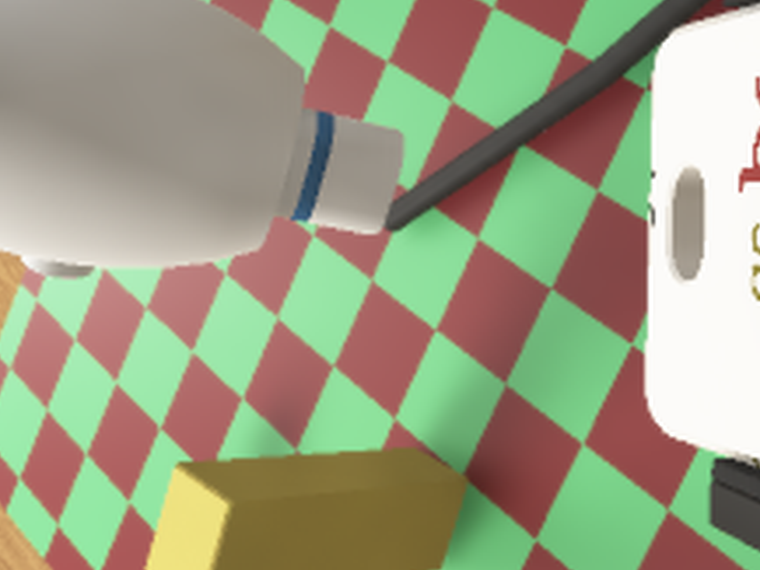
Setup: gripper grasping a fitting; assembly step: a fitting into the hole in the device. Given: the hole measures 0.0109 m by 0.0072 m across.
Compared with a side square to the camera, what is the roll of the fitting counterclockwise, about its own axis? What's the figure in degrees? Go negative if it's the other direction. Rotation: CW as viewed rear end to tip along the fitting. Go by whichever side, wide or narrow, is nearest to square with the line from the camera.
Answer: -20
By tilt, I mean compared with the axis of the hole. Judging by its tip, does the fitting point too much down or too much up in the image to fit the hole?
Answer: down
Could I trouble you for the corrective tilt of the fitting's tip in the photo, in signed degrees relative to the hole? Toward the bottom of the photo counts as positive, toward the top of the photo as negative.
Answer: -10°
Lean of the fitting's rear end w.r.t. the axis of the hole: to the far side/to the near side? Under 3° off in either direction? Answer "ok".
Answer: ok
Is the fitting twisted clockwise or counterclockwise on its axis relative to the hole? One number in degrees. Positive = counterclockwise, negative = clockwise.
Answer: -24
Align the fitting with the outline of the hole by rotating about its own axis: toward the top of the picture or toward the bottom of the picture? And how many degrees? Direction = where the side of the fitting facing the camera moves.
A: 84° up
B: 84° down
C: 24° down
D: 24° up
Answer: D
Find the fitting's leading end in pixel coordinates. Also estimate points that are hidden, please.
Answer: (388, 183)
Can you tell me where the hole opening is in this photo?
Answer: (685, 222)
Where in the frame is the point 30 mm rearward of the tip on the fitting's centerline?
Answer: (21, 104)
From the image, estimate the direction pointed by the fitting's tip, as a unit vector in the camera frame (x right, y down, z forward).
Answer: [0.92, 0.20, 0.34]
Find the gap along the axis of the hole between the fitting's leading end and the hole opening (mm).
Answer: 28.9 mm
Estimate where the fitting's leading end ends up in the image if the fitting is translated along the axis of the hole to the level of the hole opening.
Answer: (689, 194)
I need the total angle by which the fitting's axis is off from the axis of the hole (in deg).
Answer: 10°
